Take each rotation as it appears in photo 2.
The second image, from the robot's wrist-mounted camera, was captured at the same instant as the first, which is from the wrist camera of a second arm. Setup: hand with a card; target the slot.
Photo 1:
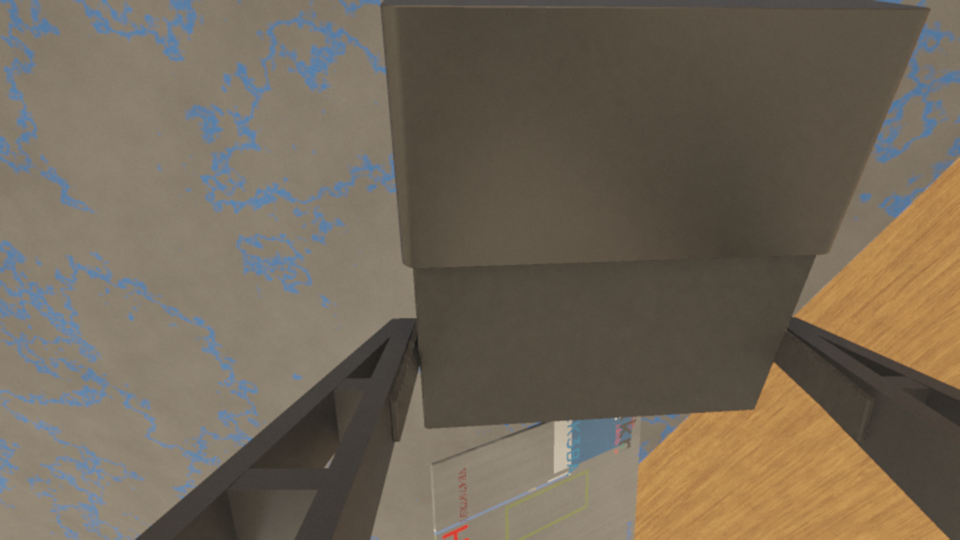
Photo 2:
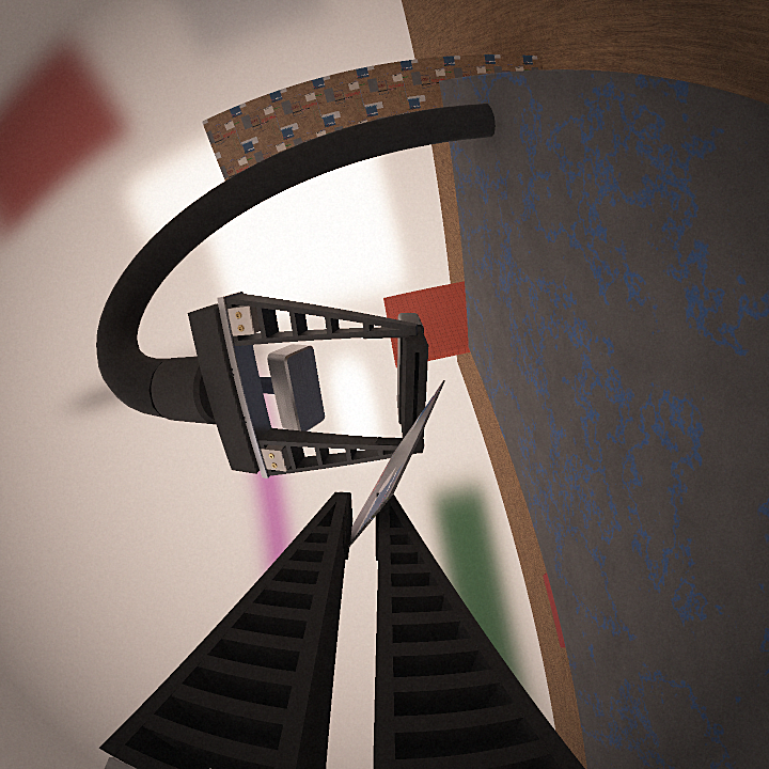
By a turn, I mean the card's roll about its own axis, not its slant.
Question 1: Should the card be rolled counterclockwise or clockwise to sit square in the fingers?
counterclockwise
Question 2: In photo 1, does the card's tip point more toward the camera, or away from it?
toward
